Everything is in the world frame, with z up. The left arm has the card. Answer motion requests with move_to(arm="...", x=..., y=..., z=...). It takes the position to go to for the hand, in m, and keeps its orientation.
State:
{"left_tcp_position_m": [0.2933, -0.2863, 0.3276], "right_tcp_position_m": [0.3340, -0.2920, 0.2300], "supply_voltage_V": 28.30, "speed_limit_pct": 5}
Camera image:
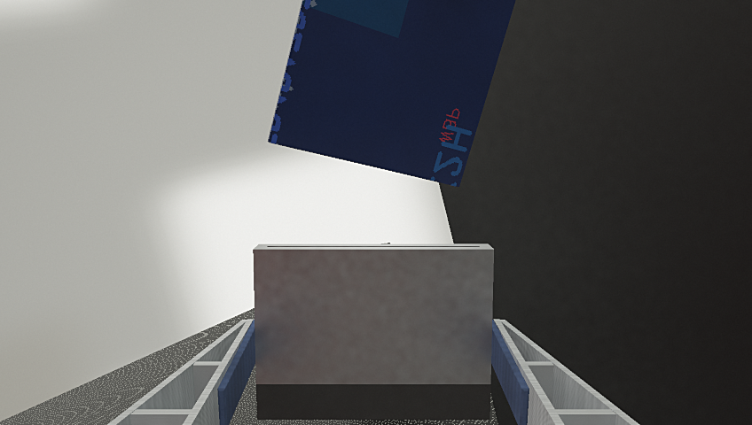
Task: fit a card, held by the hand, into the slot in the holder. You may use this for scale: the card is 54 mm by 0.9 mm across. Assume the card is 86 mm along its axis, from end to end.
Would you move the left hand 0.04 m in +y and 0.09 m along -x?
move_to(arm="left", x=0.2033, y=-0.2463, z=0.3276)
